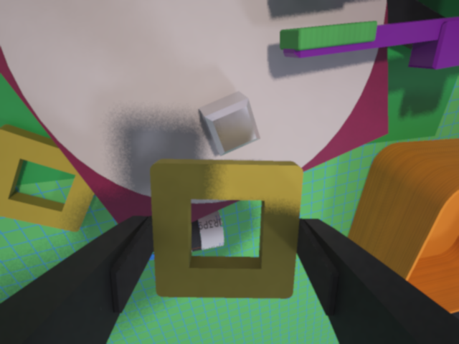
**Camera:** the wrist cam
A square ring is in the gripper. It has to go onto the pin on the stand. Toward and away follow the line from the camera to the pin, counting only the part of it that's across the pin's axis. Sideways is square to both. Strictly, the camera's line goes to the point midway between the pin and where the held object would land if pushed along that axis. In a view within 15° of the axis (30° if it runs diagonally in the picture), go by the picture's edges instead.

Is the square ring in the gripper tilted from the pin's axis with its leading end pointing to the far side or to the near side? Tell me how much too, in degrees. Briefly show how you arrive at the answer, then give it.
Leading end at (225, 225)
10 mm back along its center line: (225, 237)
If it were straight, that would be at (232, 243)
The difference has a component of 7.2 px to the near side
At about 2.1 px/mm, that's 7.2 / 2.1 = 3.4 mm
Its tail end leans asin(3.4 / 10) = 20° that way, so its leading end points to the far side
=> Far side, 20 deg
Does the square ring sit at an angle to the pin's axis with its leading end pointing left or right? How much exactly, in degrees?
Right, 6 deg
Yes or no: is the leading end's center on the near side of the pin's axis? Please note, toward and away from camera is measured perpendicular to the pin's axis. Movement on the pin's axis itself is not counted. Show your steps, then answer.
Leading end at (225, 225), pin at (235, 130)
Gap along the axis ≈ 14.8 mm
Pushed straight on, it lands at (217, 203)
Its miss has a component of 55.8 px to the far side
Scale that way ≈ 2.12 px/mm
Offset = 55.8 / 2.12 = 26.3 mm
=> No
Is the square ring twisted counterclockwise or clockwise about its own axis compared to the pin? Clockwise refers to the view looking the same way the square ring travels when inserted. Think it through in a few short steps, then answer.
Across its leading end, its midline runs from (158, 224) to (292, 226)
Matched to the pin, that would run from (164, 247) to (289, 202)
So it's rolled about 22° clockwise
=> Clockwise
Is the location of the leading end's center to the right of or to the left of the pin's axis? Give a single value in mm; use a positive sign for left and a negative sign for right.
20.5
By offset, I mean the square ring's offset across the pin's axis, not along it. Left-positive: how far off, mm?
20.5 mm
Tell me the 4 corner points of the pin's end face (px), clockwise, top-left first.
(212, 121), (246, 106), (256, 138), (224, 152)
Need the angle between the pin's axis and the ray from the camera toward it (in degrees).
26 deg
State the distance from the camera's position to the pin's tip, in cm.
10.4 cm
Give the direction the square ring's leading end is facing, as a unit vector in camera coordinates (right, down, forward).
[-0.01, -0.23, 0.97]
